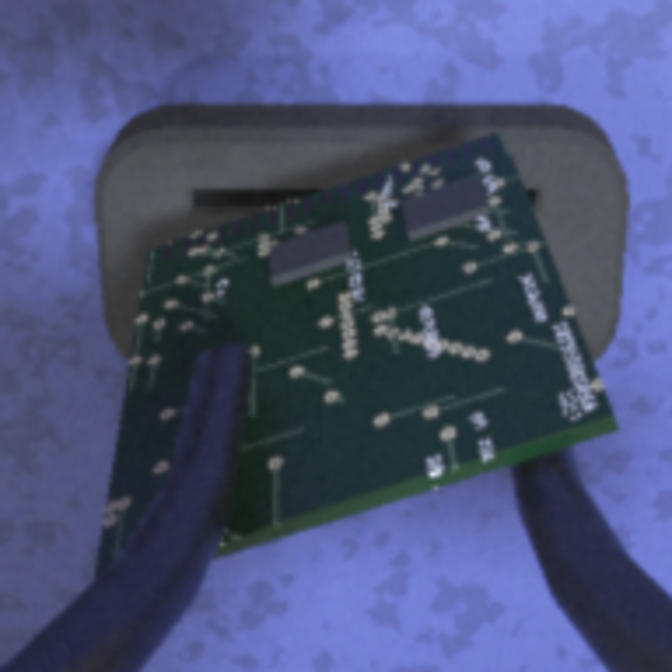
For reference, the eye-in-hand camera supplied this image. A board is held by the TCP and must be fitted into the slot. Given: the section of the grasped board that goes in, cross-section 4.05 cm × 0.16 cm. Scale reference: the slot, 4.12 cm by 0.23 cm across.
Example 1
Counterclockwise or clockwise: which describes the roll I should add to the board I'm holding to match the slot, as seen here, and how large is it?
Clockwise, 19°.
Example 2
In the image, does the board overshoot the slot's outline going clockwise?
No.
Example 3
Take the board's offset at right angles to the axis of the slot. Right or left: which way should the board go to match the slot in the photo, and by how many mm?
Right, 4.4 mm
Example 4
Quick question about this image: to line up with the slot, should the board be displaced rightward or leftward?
It should be displaced rightward.
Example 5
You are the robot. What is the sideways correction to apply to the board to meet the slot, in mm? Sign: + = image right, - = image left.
+4.4 mm
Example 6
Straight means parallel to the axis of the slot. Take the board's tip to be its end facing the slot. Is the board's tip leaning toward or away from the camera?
It's leaning toward the camera.
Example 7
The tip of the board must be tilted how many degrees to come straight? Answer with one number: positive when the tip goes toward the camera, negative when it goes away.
-3°
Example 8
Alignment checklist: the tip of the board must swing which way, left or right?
right
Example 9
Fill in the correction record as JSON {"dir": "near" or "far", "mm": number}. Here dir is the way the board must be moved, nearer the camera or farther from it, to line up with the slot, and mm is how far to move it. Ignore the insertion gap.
{"dir": "far", "mm": 6.2}
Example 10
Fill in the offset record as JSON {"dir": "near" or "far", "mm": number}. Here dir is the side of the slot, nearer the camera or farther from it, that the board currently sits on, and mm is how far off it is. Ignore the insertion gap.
{"dir": "near", "mm": 6.2}
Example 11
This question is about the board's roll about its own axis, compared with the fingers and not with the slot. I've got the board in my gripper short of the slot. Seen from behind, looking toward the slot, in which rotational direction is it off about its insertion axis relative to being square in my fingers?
Counter-clockwise
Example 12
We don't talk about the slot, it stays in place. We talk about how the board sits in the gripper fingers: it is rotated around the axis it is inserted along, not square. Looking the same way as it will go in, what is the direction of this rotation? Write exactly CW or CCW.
CCW
